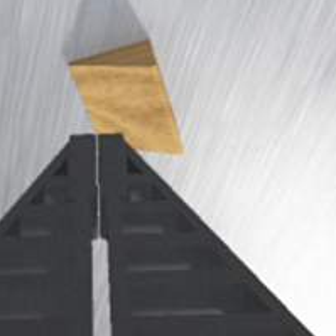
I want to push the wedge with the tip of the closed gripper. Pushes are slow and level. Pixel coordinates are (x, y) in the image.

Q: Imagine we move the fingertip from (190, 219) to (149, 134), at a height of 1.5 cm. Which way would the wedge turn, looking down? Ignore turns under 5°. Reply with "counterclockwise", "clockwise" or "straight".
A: straight
